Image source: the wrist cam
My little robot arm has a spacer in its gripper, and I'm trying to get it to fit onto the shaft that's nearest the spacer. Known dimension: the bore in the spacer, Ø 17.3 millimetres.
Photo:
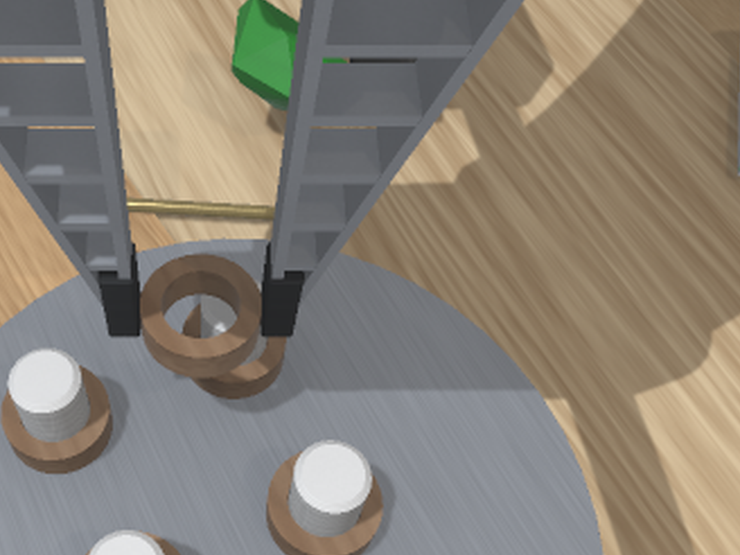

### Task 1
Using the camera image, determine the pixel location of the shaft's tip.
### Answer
(235, 300)

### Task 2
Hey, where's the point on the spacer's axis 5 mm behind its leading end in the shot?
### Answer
(200, 314)

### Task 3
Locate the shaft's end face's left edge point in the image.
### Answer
(206, 299)

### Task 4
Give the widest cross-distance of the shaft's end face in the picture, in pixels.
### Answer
57 px

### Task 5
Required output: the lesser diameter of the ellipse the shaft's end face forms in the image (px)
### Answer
48 px

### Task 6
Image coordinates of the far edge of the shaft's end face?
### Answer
(235, 276)

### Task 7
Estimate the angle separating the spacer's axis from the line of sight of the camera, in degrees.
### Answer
31°

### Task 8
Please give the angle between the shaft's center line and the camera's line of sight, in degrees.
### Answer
32°

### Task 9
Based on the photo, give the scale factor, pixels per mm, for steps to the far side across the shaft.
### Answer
3.6

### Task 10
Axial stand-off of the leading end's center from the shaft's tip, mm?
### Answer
7 mm

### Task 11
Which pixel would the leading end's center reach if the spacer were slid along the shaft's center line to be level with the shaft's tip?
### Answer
(200, 341)

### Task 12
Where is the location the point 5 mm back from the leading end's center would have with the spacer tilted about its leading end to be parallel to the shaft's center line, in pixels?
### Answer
(200, 315)

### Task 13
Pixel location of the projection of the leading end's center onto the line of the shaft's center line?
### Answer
(235, 284)

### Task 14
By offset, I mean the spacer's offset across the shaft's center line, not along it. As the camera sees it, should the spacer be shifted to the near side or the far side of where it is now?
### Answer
the far side

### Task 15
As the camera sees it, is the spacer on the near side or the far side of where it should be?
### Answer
the near side

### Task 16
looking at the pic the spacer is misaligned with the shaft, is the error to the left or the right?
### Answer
to the left

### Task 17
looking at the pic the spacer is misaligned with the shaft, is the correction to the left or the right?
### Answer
to the right

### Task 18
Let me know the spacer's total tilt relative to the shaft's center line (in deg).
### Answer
1°

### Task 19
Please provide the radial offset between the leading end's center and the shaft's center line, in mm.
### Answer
14 mm
